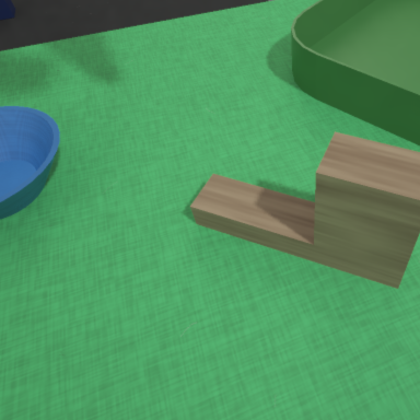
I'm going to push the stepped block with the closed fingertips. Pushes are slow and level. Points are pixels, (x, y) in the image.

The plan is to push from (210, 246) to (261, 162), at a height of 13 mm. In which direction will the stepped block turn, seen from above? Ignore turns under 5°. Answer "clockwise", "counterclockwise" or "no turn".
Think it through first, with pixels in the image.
In the image, it goes mostly up.
The center of mass is at (336, 215). Projected to the push's height, it's at (334, 232).
The push's line passes left of the center of mass.
Pushing up, left of the center of mass, turns it clockwise.
Answer: clockwise
